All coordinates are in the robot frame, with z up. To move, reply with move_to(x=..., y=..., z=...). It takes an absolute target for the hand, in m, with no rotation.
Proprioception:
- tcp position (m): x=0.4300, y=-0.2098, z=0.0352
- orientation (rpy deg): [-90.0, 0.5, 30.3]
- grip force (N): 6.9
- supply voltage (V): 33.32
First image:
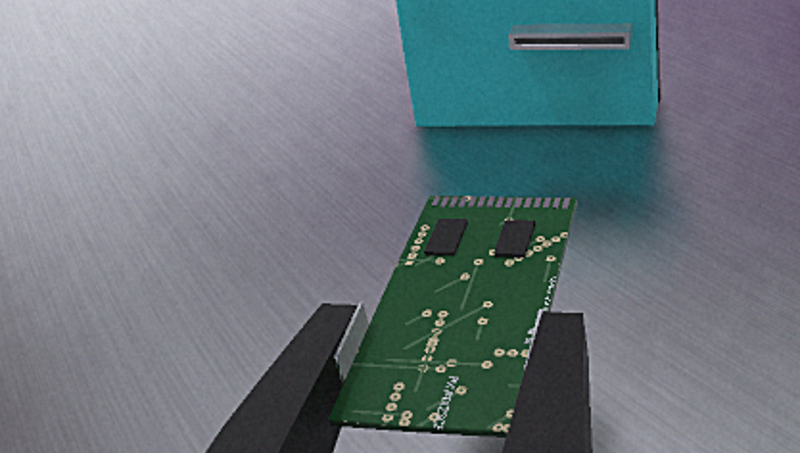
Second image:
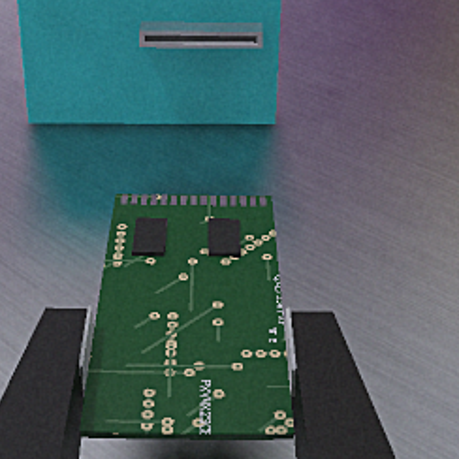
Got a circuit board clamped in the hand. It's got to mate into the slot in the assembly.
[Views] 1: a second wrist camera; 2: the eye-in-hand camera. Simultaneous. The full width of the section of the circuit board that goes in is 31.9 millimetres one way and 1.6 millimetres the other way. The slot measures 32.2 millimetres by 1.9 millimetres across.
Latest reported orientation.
[-90.0, 0.5, 30.3]
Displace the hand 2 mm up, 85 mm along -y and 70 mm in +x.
move_to(x=0.5000, y=-0.2948, z=0.0372)
